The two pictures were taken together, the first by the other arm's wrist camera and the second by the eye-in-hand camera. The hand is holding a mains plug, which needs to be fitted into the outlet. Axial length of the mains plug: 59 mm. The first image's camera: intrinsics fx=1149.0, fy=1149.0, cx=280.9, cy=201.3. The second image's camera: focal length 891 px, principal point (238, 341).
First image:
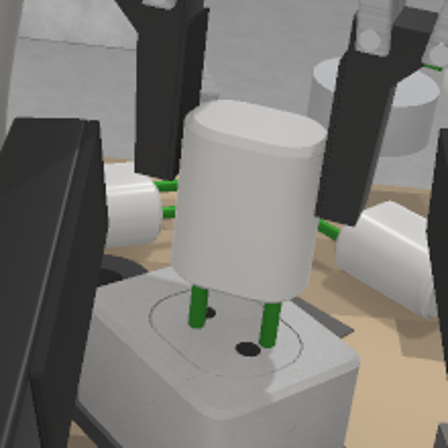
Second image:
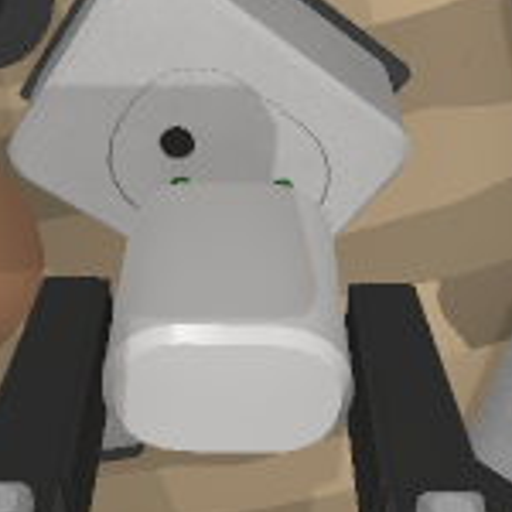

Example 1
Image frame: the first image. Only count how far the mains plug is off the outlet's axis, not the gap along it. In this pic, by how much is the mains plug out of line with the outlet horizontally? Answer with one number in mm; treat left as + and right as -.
-1.7 mm
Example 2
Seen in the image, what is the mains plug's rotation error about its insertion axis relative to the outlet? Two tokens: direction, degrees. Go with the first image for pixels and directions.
anticlockwise 35
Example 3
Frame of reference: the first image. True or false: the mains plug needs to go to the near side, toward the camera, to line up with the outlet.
False
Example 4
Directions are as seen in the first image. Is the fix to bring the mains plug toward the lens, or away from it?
Away from the lens, 3.3 mm.
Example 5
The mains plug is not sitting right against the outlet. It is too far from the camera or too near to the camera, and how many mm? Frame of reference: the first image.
Too near to the camera, by 3.3 mm.
